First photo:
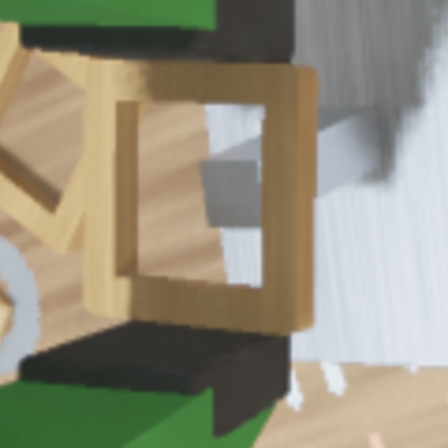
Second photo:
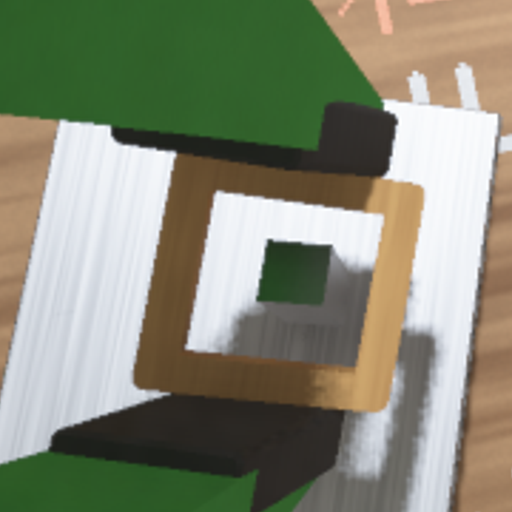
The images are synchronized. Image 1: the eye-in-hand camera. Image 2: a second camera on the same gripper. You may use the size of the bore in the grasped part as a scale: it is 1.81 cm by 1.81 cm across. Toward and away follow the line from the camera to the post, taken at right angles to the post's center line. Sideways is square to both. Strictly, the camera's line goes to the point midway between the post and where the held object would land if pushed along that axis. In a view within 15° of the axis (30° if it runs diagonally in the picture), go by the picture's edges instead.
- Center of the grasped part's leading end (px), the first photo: (207, 192)
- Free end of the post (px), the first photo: (232, 195)
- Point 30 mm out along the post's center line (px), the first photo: (74, 275)
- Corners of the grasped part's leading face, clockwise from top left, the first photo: (109, 61), (320, 65), (317, 331), (107, 309)
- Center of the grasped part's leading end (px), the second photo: (287, 280)
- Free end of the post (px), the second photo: (294, 272)
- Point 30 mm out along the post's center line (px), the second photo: (259, 235)
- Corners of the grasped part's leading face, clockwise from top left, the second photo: (183, 148), (427, 184), (388, 406), (138, 382)
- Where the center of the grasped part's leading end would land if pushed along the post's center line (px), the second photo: (292, 284)
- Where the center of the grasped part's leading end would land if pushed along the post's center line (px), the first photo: (230, 181)
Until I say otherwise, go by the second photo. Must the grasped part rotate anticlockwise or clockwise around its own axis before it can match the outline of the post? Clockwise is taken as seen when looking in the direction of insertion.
Anticlockwise
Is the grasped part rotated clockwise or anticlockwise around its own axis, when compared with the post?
Clockwise
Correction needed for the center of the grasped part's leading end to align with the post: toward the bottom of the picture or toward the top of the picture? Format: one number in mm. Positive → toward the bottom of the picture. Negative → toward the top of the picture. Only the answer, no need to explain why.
-1
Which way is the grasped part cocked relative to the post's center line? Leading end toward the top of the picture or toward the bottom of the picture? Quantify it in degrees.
12° up
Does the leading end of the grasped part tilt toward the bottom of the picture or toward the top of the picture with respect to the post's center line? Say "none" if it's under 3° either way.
Up
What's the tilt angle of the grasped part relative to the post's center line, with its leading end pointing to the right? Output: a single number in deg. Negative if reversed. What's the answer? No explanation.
-1
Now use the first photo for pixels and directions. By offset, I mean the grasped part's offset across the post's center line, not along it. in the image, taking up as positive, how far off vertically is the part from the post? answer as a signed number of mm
+1 mm
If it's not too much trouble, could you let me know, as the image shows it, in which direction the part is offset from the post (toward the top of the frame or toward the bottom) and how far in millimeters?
Toward the top of the frame, 1 mm
